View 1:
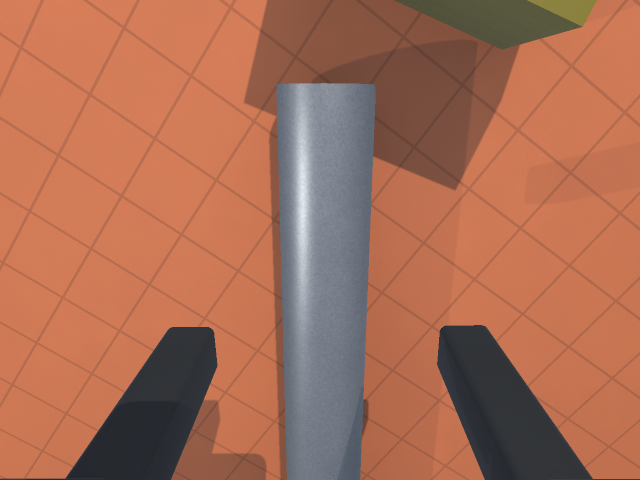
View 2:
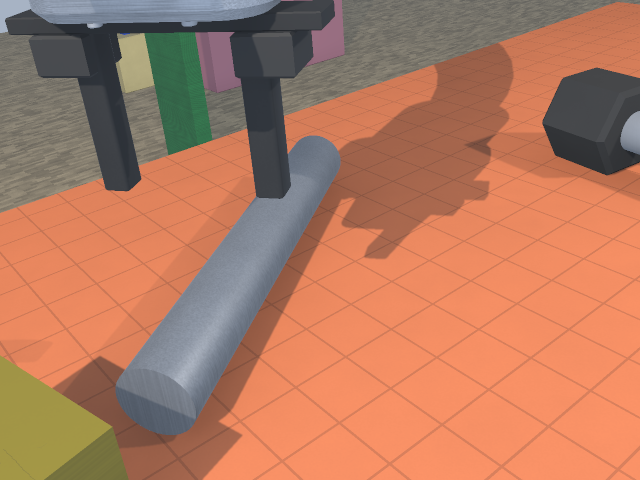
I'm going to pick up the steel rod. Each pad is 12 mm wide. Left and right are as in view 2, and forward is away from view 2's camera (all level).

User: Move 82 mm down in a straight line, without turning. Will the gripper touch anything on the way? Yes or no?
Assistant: Yes
